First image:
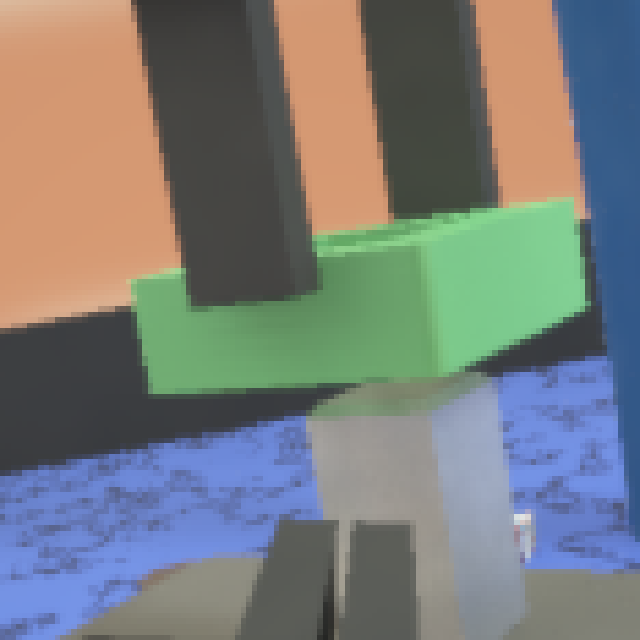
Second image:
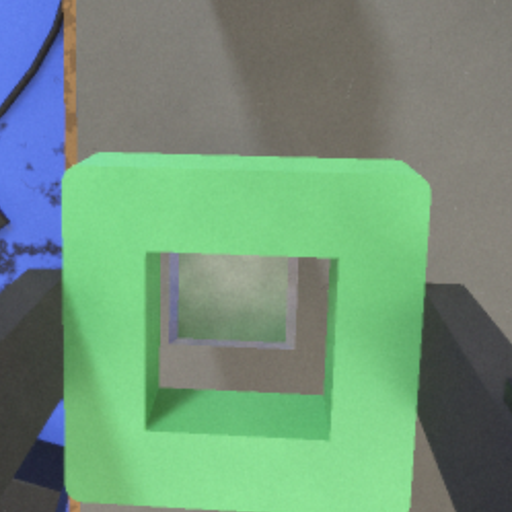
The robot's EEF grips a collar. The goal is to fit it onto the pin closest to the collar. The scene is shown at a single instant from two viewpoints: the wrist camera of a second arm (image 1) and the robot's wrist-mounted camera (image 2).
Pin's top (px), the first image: (399, 387)
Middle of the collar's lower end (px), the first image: (374, 349)
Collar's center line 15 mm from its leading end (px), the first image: (360, 266)
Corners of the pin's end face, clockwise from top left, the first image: (319, 404), (378, 377), (478, 371), (422, 399)
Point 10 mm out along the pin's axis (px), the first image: (390, 332)
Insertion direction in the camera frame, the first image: [0.17, 0.96, 0.20]
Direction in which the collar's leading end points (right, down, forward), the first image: [0.17, 0.96, 0.20]
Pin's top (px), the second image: (232, 288)
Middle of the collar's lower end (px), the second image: (243, 312)
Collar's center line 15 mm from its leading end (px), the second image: (239, 337)
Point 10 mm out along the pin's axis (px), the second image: (230, 302)
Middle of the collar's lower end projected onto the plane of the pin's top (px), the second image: (244, 301)
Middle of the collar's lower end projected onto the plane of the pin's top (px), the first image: (381, 391)
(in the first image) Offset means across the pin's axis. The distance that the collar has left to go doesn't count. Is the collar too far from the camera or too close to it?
Too close to the camera, by 1 mm.
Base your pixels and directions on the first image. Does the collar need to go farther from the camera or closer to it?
Farther from the camera, by 1 mm.
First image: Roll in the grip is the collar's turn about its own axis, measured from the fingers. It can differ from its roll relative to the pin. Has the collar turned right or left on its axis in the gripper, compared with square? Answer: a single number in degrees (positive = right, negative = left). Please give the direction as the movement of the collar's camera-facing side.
0
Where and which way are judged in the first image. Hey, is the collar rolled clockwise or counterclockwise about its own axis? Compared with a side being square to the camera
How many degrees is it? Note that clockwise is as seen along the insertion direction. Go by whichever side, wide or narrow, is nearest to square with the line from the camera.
Clockwise, 32 deg
